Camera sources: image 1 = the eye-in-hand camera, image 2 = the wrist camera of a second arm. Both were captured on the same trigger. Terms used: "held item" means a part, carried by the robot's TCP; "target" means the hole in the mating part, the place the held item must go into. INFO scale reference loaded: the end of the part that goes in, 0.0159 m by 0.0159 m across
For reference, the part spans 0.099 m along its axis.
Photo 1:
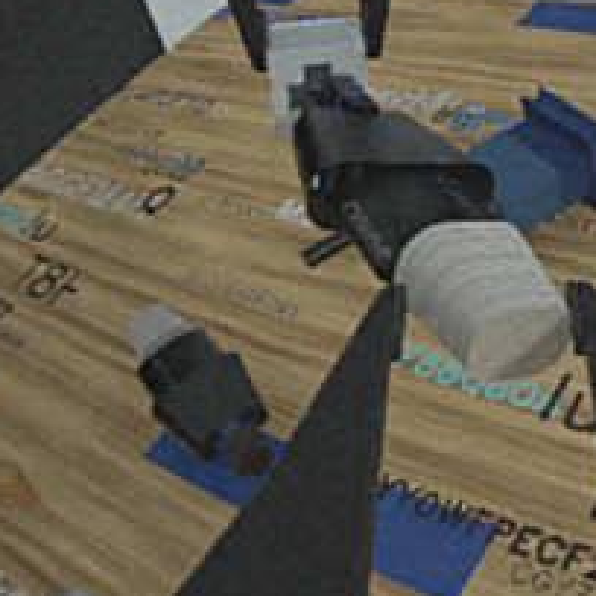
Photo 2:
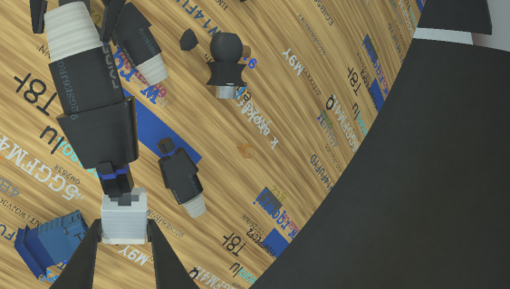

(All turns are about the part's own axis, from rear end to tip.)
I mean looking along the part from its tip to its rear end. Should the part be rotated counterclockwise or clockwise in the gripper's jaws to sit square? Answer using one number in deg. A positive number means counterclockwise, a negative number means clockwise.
-17
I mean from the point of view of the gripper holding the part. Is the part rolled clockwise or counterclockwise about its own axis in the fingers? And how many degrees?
clockwise, 17°
